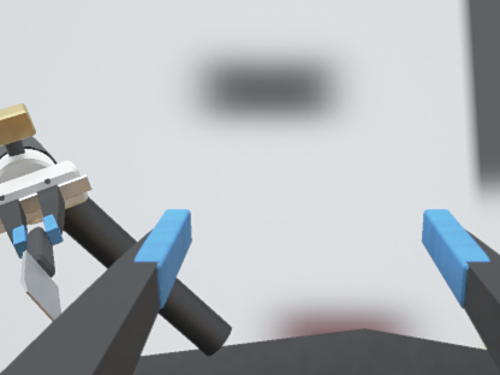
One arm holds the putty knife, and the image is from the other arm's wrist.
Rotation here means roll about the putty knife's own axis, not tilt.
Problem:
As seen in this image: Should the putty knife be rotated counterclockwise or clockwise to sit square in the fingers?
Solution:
clockwise
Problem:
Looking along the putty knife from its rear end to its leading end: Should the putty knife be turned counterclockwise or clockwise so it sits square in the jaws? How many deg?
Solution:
16 degrees counterclockwise
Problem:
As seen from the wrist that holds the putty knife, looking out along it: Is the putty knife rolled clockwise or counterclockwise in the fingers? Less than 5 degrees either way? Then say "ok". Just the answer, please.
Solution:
clockwise
